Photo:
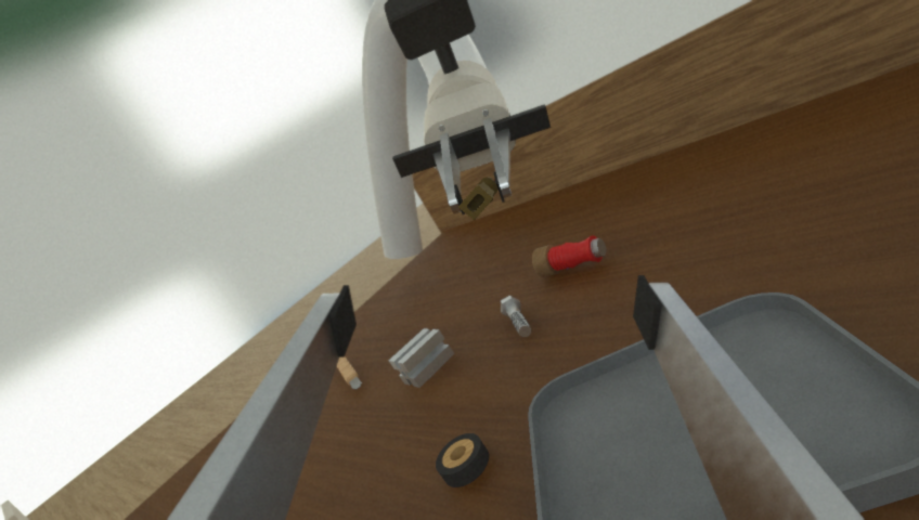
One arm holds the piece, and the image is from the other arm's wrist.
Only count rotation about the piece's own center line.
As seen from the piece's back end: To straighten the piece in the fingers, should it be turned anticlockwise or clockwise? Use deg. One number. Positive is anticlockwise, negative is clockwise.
30.9

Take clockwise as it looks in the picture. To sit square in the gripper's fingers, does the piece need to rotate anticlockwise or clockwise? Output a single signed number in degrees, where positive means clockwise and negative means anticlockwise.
30.9

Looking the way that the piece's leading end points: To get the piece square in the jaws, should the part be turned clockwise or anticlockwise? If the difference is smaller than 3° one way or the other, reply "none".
Anticlockwise

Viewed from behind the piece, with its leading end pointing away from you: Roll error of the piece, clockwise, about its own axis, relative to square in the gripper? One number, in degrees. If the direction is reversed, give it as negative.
30.9
